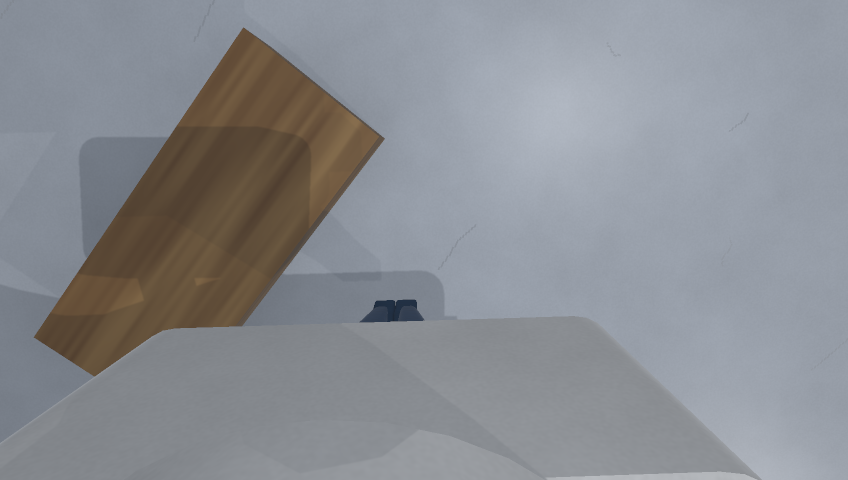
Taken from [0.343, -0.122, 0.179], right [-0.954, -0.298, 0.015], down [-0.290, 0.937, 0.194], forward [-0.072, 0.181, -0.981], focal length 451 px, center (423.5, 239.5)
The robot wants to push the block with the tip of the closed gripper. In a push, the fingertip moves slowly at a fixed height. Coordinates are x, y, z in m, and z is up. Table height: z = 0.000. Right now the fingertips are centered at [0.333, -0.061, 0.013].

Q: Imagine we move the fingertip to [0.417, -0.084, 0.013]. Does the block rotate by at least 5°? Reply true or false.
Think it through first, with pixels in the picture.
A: The push goes from [396, 310] to [193, 189].
In the picture, it goes mostly left.
The center of mass is at [217, 233].
The push's line passes above the center of mass.
Pushing left, above the center of mass, turns it counterclockwise.
Answer: true

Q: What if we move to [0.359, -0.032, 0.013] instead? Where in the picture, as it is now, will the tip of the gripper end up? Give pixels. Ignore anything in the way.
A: [311, 358]
